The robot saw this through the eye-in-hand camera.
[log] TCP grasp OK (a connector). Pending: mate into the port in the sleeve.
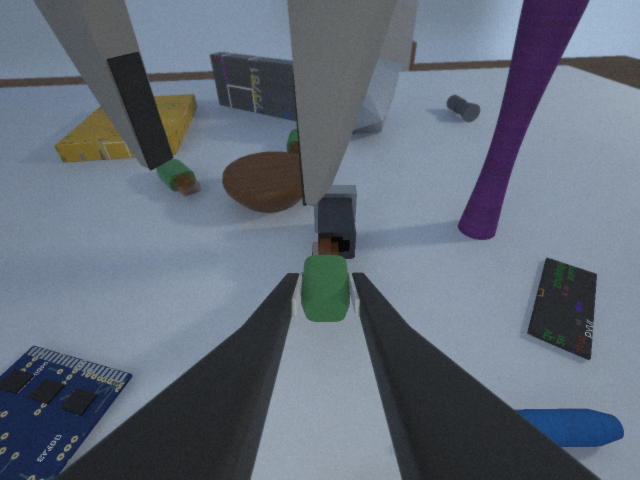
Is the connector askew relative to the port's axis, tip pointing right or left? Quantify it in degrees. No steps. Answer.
Right, 0.1 degrees
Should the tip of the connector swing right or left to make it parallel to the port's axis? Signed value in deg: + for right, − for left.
-0.1
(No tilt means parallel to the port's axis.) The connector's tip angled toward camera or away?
away
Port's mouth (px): (336, 246)
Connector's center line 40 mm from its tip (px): (325, 305)
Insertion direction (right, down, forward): [0.00, -0.63, 0.78]
